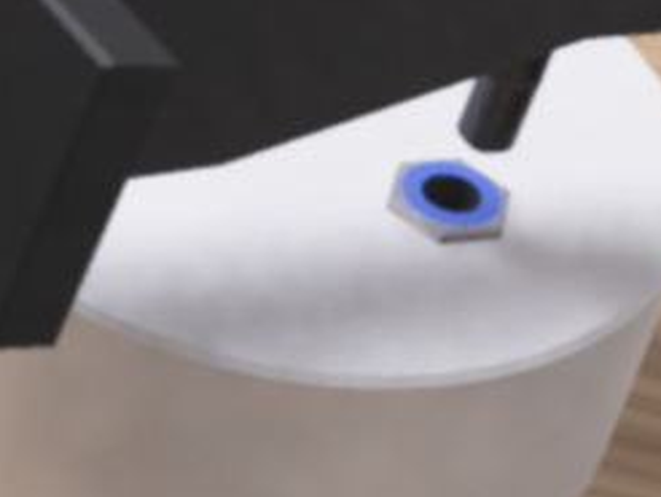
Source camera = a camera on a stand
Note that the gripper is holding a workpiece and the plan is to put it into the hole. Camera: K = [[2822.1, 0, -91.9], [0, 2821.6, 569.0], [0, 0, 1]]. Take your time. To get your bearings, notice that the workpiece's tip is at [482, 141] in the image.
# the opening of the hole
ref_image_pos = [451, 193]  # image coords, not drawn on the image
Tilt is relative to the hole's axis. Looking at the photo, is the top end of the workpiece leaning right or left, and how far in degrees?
Right, 4°

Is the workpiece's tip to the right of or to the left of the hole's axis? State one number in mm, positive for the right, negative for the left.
1

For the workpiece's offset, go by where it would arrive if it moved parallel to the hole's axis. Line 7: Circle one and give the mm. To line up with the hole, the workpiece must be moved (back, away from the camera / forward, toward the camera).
Back, away from the camera, 2 mm

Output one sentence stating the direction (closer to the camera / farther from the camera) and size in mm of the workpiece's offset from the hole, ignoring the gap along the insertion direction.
The workpiece is 2 mm closer to the camera.

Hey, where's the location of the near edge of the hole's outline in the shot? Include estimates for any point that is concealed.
[445, 211]

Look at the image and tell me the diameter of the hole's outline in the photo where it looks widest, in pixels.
64

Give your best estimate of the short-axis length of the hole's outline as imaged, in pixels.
38

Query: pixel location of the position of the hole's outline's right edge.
[482, 202]

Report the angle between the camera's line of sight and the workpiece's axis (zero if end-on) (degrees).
56

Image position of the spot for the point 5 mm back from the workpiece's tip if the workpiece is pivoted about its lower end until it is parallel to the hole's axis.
[495, 101]

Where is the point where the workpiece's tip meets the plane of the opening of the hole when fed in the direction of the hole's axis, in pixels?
[461, 206]
